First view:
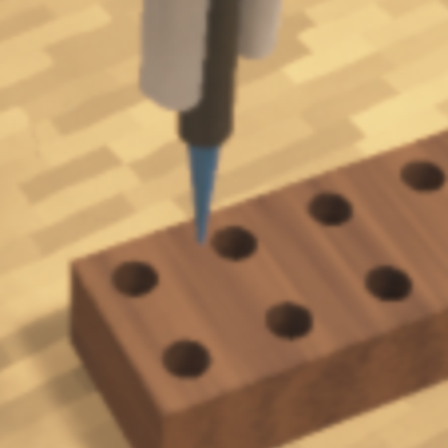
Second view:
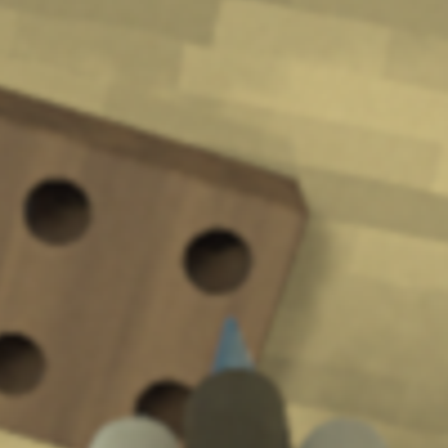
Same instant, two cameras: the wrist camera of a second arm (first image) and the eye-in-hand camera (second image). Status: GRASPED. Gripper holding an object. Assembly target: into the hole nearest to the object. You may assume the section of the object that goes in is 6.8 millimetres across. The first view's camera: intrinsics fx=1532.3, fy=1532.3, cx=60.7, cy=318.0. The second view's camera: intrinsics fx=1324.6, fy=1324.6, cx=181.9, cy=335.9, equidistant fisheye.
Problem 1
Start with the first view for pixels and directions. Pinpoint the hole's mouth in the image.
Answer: (186, 359)

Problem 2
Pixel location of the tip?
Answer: (200, 241)

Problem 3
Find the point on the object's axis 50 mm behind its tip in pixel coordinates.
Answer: (208, 34)

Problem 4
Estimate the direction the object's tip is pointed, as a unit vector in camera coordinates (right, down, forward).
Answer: [0.04, 0.65, 0.76]

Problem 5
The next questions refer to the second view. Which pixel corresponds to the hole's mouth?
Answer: (217, 261)

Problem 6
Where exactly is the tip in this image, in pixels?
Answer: (230, 322)

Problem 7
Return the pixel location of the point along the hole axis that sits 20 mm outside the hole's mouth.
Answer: (218, 296)

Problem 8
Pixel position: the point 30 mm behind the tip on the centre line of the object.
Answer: (236, 419)

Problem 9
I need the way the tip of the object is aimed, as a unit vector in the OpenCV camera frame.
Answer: [0.02, -0.33, 0.94]

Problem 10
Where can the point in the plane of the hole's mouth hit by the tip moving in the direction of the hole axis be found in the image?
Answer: (226, 245)

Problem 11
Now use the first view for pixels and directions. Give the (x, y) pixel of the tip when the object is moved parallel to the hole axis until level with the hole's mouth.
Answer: (190, 369)

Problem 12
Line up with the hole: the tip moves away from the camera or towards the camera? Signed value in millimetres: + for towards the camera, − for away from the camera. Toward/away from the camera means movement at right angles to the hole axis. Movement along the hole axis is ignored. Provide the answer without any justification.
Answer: -2.7

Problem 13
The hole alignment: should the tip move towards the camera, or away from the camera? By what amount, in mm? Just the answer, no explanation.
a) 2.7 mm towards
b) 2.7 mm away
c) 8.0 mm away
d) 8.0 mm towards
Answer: b
